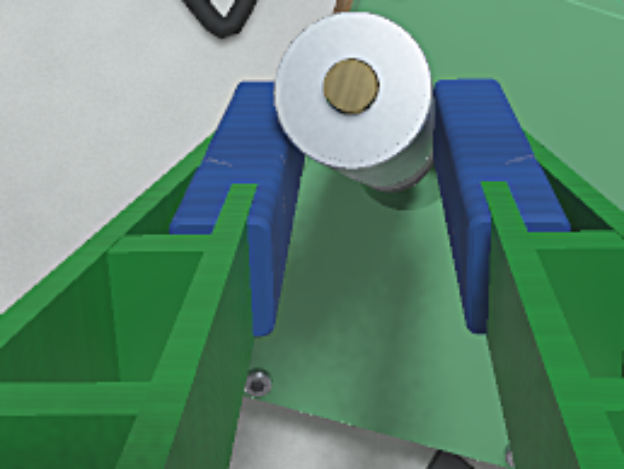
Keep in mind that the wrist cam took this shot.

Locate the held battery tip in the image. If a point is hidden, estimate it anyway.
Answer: [390, 144]
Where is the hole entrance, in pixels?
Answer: [406, 164]
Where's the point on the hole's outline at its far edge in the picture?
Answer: [411, 210]
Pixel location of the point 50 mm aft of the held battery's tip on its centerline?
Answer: [365, 107]
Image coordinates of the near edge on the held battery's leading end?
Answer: [387, 98]
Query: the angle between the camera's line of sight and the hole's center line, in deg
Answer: 26 deg
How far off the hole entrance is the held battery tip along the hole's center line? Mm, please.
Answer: 4.6 mm
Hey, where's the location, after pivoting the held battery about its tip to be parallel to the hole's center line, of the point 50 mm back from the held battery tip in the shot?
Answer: [402, 305]
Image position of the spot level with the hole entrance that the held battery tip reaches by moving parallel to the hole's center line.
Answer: [389, 135]
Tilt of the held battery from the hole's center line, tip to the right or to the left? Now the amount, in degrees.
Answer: Right, 3 deg
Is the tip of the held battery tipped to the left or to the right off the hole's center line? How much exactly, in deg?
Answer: Right, 3 deg
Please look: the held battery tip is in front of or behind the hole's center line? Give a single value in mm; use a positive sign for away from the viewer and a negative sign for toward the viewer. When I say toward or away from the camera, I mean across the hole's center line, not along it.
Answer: -6.9
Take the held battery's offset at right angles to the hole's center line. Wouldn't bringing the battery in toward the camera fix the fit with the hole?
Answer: No
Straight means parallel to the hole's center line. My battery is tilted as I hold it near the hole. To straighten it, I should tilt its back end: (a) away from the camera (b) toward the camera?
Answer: a
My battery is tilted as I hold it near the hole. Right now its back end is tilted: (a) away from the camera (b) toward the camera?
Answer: b
